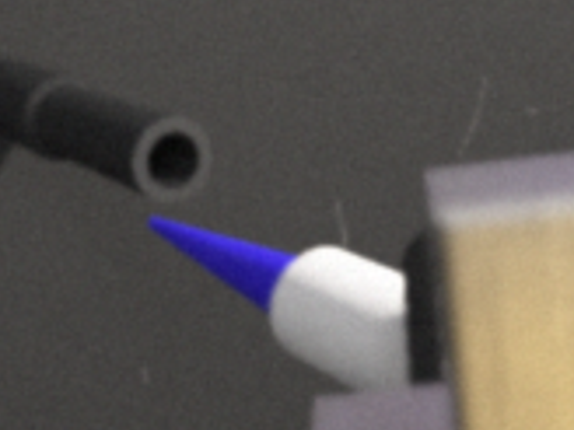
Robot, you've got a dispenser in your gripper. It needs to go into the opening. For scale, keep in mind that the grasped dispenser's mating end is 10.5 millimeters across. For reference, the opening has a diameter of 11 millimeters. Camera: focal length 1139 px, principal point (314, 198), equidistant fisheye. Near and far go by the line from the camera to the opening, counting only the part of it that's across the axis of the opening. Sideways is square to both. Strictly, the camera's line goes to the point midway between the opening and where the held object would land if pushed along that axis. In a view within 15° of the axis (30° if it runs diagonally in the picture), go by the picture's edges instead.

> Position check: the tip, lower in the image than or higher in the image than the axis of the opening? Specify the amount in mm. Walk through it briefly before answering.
Tip at (153, 223), opening at (173, 160)
Gap along the axis ≈ 7.9 mm
Pushed straight in, it lands at (134, 214)
Its miss has a component of 64.5 px toward the bottom of the picture
Scale that way ≈ 5.39 px/mm
Offset = 64.5 / 5.39 = 12.0 mm
Answer: lower, 12.0 mm
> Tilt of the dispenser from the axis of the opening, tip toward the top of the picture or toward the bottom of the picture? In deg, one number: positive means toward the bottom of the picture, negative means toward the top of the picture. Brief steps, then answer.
Tip at (153, 223)
50 mm back along its center line: (303, 296)
If it were straight, that would be at (304, 299)
The difference has a component of 2.4 px toward the top of the picture
At about 7.02 px/mm, that's 2.4 / 7.02 = 0.3 mm
Its tail end leans asin(0.3 / 50) = 0° that way
Answer: 0
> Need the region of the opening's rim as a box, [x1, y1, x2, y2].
[146, 131, 199, 189]
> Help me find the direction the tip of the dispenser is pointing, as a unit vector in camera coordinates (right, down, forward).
[-0.55, -0.19, 0.82]
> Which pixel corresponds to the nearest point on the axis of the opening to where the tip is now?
(192, 168)
